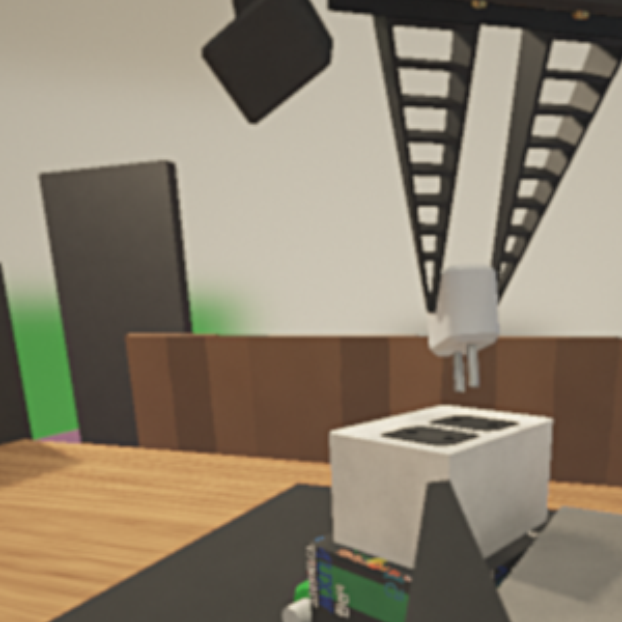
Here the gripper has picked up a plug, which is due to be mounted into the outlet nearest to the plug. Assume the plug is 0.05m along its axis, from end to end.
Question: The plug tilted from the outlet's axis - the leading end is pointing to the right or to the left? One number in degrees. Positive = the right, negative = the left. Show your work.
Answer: Leading end at (467, 389)
50 mm back along its center line: (458, 276)
If it were straight, that would be at (469, 271)
The difference has a component of 10.9 px to the left
At about 2.32 px/mm, that's 10.9 / 2.32 = 4.7 mm
Its upper end leans asin(4.7 / 50) = 5° that way, so its leading end points to the right
Answer: 5

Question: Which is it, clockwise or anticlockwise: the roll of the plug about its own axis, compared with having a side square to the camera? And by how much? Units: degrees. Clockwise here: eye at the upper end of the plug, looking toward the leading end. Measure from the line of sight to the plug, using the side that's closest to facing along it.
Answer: anticlockwise, 20°

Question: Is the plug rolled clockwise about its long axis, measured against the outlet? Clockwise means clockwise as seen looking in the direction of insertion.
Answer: yes

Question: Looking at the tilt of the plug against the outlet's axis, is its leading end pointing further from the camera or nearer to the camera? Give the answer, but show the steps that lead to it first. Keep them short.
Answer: If it were straight, the plug would be seen about 82° from end-on
It's seen about 95° from end-on
Its upper end leans 95 - 82 = 13° further from the camera, so its leading end points nearer to the camera
Answer: nearer

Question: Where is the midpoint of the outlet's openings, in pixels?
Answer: (473, 422)

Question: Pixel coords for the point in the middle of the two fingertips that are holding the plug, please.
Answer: (460, 311)

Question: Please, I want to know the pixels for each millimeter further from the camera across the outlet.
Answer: 0.4

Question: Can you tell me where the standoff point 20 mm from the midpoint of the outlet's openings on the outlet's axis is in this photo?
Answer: (474, 377)

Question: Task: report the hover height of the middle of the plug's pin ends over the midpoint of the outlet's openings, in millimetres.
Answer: 14.7 mm

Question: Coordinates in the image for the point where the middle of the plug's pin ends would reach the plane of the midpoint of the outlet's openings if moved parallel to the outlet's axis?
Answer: (466, 421)
